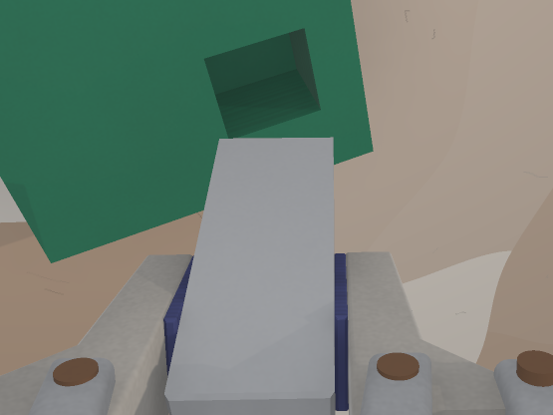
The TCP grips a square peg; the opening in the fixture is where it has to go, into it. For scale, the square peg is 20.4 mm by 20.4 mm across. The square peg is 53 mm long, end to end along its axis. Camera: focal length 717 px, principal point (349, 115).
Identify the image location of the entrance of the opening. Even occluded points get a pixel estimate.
(265, 85)

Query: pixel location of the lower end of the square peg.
(279, 180)

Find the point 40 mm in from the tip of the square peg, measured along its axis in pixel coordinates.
(263, 360)

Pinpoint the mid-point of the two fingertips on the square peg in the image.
(270, 294)

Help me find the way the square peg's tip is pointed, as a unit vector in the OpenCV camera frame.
[-0.02, -0.56, 0.82]

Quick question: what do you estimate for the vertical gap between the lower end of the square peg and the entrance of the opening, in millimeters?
35.9 mm

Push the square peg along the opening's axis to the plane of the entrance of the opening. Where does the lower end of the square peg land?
(237, 84)

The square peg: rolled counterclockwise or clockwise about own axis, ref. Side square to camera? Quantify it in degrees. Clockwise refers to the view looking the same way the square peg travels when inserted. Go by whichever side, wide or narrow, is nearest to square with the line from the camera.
Counterclockwise, 7°

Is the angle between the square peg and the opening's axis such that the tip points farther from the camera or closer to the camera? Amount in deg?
Farther, 6°

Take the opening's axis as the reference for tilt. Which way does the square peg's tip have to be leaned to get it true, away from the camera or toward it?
Toward

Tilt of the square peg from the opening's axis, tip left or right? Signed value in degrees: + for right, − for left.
18

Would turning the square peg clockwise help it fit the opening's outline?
No.

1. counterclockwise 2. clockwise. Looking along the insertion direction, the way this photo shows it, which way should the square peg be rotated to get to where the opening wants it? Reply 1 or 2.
1

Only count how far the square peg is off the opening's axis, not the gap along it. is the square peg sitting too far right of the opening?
no

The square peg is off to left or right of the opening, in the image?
Left

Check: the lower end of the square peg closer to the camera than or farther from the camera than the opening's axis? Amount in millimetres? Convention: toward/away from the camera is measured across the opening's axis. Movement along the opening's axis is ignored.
Closer, 3.7 mm

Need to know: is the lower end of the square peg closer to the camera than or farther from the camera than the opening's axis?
Closer

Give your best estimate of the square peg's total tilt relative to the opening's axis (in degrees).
19°
